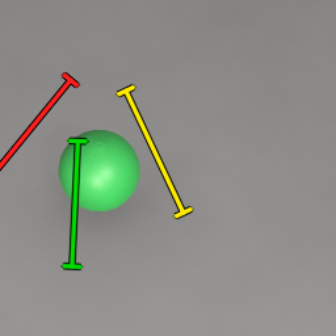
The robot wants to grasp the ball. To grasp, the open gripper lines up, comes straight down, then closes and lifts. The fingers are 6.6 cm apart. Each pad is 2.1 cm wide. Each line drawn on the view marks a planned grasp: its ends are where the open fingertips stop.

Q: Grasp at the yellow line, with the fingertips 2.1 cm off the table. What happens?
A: A finger catches its edge, and pushes it aside.
